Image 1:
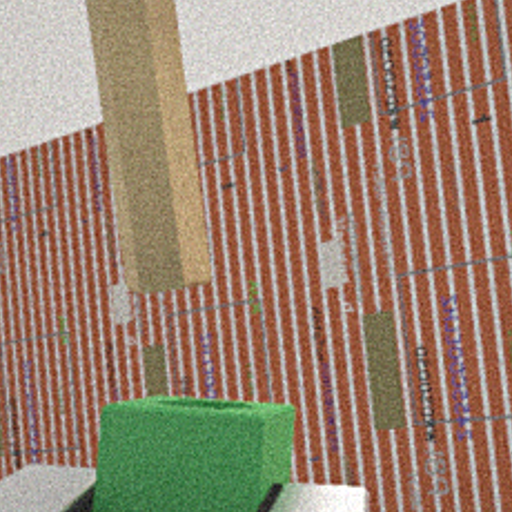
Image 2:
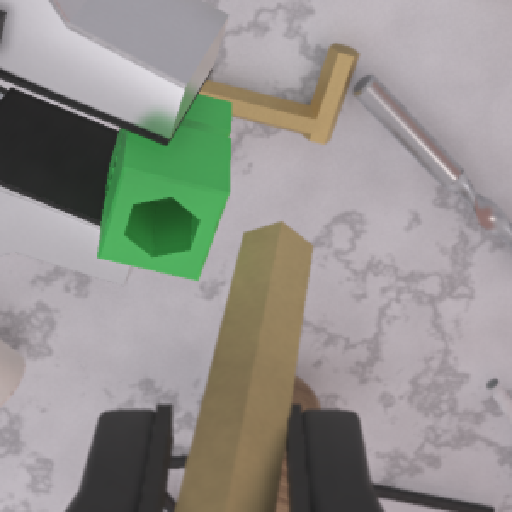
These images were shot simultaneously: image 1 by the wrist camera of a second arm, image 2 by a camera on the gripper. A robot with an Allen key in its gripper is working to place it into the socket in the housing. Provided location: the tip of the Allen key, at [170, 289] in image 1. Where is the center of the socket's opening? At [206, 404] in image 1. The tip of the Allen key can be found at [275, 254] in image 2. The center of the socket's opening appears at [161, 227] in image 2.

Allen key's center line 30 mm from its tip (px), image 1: [134, 32]
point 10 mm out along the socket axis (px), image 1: [213, 307]
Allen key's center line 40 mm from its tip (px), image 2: [239, 441]
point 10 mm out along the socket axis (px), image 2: [157, 276]
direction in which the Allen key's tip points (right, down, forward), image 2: [0.10, -0.49, 0.86]
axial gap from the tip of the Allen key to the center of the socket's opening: 12.3 mm
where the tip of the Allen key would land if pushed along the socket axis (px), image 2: [274, 195]
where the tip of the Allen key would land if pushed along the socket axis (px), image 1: [162, 391]

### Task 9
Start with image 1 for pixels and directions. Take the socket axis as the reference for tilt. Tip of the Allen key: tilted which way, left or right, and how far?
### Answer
12° to the right

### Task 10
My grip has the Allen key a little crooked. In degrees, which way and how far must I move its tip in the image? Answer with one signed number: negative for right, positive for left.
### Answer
12°

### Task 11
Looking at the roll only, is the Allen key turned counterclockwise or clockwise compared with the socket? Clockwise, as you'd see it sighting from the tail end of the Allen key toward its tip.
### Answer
counterclockwise

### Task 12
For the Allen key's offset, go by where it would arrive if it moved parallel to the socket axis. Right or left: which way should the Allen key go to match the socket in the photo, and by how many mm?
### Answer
Right, 4.8 mm

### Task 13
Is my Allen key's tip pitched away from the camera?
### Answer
Yes.

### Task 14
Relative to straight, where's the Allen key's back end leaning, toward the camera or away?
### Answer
It's leaning toward the camera.

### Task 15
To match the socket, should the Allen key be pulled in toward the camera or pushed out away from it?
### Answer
Pulled in

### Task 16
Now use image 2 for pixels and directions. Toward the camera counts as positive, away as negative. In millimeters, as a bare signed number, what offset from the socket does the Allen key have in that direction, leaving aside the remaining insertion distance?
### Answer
5.9
